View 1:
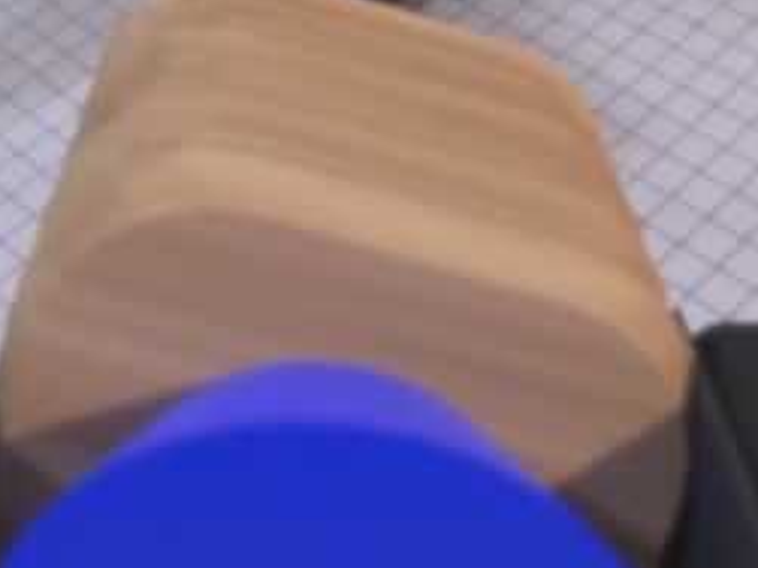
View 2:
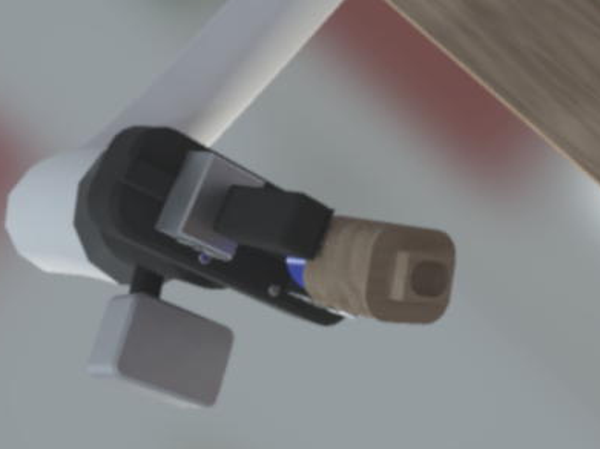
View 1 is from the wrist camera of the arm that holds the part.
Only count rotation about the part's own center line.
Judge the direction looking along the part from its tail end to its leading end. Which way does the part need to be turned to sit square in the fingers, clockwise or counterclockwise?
counterclockwise
